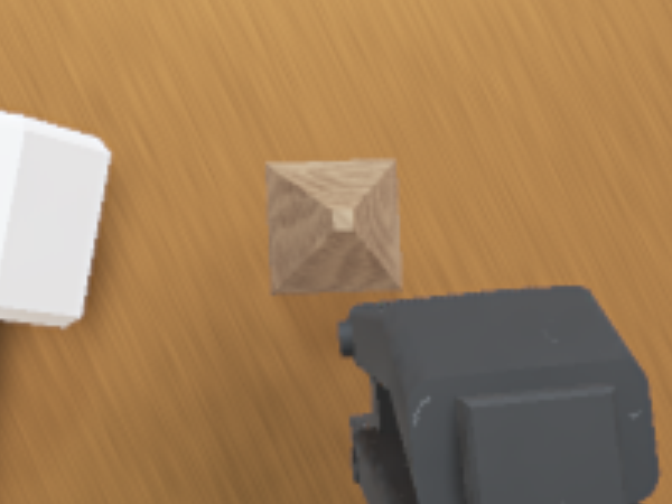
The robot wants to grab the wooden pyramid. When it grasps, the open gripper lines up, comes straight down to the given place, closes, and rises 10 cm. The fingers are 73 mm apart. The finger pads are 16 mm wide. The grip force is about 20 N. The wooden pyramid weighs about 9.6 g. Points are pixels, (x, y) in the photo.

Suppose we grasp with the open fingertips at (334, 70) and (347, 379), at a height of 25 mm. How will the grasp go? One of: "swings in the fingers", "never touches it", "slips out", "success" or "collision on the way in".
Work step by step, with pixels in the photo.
Way in: clear.
The fingers overlap it by 13 mm from their tips.
Width at the pads: 13 mm
Once gripped, the pads press on it about 20° from head-on.
Weight: about 9.6 g
Center of mass: (336, 224), 0 mm horizontally from the middle of where it's gripped
The pads can hold that.
Answer: success
